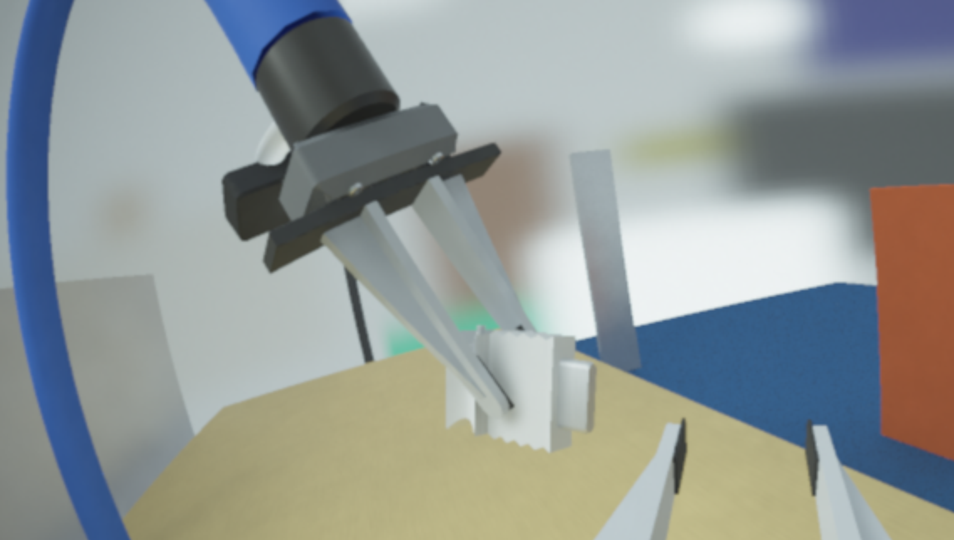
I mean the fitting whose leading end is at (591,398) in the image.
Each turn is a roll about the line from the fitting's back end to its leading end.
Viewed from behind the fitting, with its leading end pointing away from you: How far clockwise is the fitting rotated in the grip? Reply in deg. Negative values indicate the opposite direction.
-25

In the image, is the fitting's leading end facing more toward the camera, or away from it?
Toward
